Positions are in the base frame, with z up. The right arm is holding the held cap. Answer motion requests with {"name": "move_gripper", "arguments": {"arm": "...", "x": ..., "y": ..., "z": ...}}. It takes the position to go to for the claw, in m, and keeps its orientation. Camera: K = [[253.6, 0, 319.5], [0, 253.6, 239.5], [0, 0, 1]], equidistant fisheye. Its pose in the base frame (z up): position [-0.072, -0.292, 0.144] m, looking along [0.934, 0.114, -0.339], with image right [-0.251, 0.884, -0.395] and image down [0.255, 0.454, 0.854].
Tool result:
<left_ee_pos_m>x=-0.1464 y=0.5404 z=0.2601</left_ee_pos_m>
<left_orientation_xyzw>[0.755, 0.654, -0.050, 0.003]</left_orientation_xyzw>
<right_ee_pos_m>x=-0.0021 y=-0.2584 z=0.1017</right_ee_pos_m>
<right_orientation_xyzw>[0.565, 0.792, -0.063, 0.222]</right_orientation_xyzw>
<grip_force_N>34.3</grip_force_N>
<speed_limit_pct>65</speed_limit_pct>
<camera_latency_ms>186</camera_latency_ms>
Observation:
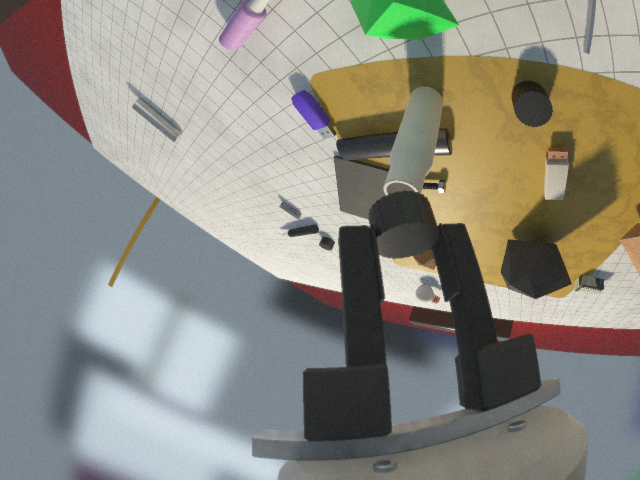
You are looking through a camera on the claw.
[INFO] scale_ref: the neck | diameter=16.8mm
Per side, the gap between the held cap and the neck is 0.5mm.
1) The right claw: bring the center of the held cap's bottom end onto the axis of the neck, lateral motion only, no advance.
{"name": "move_gripper", "arguments": {"arm": "right", "x": 0.0096, "y": -0.2551, "z": 0.1017}}
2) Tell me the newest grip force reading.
34.3 N
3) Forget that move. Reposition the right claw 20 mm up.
{"name": "move_gripper", "arguments": {"arm": "right", "x": -0.0021, "y": -0.2584, "z": 0.1217}}
